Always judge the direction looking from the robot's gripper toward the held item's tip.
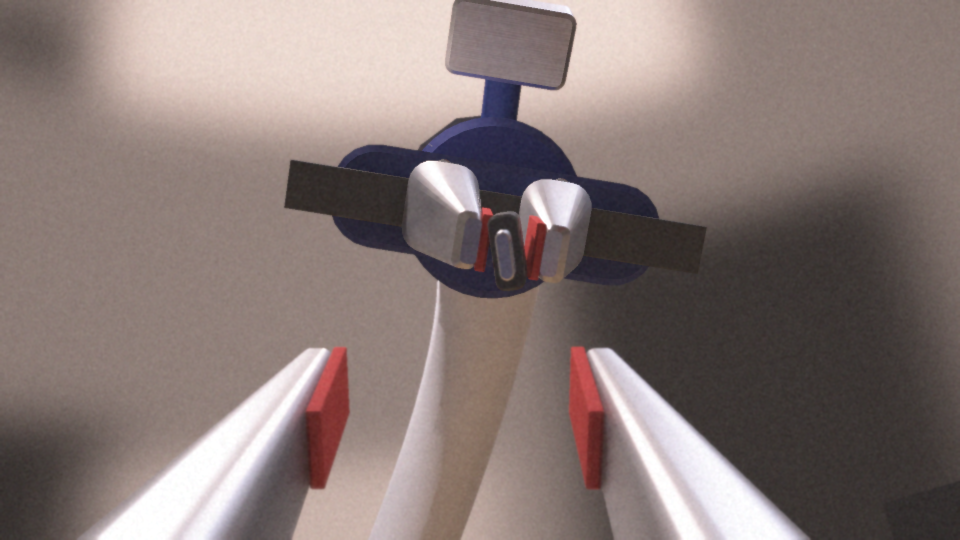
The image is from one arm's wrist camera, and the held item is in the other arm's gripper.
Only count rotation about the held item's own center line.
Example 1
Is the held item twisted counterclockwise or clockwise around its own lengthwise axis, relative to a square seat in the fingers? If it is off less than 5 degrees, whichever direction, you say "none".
clockwise
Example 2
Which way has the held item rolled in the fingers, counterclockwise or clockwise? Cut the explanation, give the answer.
clockwise
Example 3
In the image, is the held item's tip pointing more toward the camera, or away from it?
toward
